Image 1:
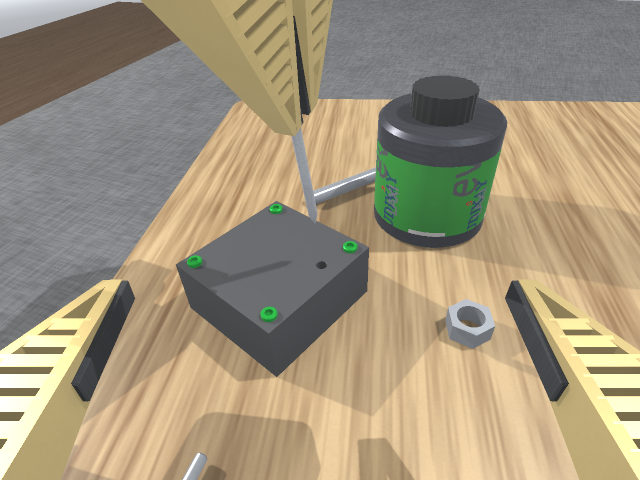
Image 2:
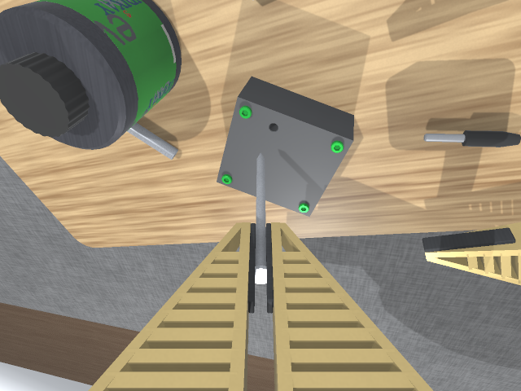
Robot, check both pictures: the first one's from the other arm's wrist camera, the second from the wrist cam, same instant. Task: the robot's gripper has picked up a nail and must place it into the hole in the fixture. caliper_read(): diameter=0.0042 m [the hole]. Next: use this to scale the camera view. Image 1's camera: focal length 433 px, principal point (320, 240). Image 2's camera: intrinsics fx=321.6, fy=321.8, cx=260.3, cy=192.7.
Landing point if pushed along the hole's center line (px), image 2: (269, 132)
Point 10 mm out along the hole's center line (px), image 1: (320, 245)
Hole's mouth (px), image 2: (273, 127)
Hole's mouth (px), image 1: (321, 264)
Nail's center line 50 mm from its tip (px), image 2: (260, 238)
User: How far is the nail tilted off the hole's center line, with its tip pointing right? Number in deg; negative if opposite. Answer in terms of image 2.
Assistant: -12
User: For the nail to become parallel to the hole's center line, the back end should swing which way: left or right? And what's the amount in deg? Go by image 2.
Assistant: Left, 12°
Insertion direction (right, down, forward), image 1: [0.04, 0.77, 0.64]
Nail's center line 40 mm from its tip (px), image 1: (297, 136)
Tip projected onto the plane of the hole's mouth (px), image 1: (317, 259)
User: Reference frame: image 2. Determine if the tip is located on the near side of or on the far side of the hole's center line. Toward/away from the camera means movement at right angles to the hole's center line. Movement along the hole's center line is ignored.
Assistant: Far side
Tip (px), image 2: (260, 153)
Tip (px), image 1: (314, 223)
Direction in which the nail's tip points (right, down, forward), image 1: [0.12, 0.61, 0.78]
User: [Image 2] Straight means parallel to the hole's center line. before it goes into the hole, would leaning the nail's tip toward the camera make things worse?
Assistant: no
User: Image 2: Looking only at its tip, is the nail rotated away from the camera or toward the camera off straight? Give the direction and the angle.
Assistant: Away from the camera, 5°
